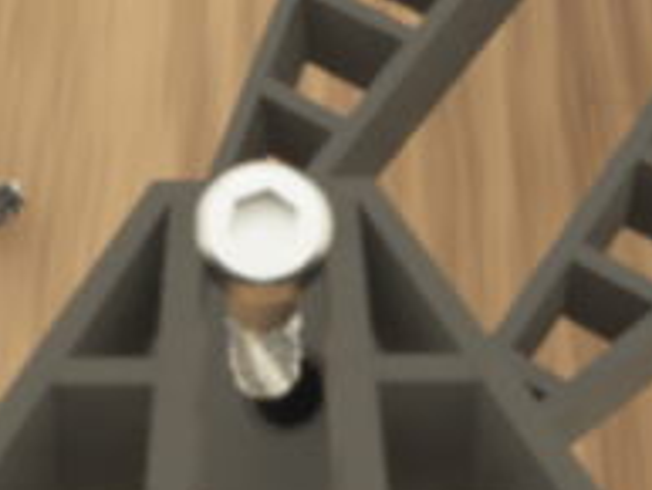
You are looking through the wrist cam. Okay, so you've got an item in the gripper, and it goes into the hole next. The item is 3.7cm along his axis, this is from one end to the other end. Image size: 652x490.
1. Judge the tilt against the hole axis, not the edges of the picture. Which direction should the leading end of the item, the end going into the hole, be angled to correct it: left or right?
right

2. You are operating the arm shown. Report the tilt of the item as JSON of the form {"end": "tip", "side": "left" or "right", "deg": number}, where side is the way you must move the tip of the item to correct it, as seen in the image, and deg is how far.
{"end": "tip", "side": "right", "deg": 15}

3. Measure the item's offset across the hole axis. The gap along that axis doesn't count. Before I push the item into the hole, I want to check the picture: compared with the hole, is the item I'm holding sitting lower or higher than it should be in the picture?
higher

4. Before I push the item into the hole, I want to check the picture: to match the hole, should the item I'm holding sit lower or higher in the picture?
lower

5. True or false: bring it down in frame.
True
